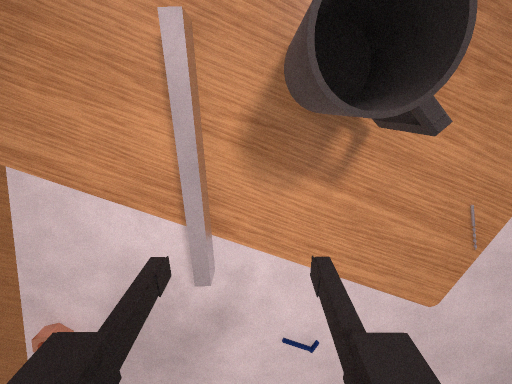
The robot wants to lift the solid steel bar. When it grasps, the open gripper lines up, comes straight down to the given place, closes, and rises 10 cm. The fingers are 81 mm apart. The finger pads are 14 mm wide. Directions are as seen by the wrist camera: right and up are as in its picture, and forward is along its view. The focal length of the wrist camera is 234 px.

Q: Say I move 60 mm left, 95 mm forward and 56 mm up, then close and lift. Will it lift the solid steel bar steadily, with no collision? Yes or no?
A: Yes
